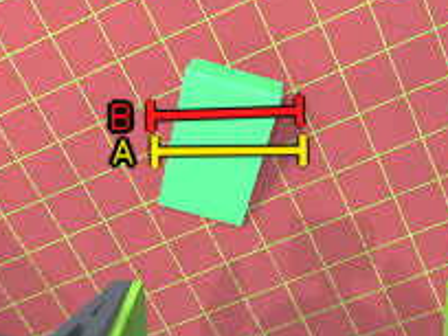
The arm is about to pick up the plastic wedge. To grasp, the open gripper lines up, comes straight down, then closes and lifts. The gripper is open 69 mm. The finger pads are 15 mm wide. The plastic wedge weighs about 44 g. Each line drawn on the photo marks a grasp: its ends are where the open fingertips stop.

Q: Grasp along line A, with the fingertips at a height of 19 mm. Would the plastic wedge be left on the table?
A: Yes
